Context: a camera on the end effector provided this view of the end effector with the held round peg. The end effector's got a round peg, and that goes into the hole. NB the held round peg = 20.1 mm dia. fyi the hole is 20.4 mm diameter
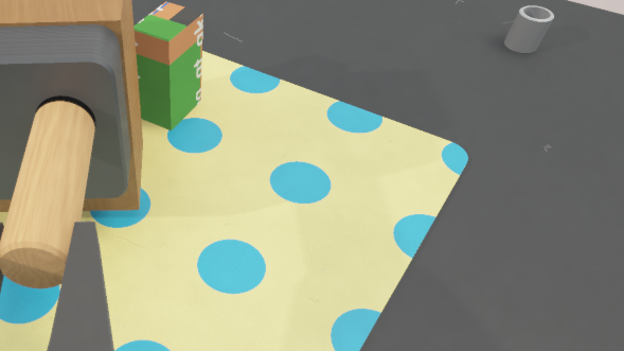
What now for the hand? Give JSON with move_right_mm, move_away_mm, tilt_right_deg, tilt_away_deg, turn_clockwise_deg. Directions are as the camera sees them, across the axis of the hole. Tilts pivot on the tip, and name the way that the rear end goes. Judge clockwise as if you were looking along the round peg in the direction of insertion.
{"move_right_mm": 0.0, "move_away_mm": 0.0, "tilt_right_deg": 0, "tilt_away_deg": 1, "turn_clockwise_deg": 0}
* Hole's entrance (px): (65, 121)
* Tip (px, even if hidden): (64, 124)
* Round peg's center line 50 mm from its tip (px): (40, 238)
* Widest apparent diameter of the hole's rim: 62 px
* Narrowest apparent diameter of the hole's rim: 47 px
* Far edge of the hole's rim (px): (61, 143)
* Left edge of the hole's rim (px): (35, 113)
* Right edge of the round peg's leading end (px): (91, 130)
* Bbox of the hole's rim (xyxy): [35, 95, 96, 144]
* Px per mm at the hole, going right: 3.0
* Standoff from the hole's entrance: 1.7 mm
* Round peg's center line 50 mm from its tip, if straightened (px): (41, 239)
